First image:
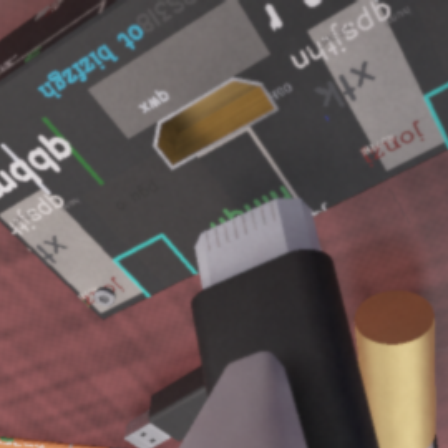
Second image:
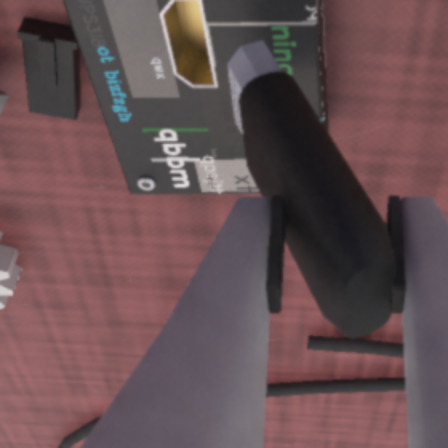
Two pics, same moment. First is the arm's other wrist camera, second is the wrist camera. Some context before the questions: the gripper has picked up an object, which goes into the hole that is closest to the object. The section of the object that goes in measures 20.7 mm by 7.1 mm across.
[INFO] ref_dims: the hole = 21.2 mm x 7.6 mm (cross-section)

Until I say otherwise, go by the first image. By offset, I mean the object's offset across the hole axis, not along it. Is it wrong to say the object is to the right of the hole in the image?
No
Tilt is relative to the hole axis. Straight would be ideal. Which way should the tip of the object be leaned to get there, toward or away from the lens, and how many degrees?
Away from the lens, 21°
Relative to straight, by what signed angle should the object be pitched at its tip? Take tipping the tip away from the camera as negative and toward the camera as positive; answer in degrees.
-21°
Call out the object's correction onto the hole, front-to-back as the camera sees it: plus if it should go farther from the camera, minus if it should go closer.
-10.7 mm
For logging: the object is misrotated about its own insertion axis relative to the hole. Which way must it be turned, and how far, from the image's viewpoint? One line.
counterclockwise 2 degrees
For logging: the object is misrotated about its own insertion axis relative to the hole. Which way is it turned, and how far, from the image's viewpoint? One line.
clockwise 2 degrees
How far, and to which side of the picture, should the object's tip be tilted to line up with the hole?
14° to the right
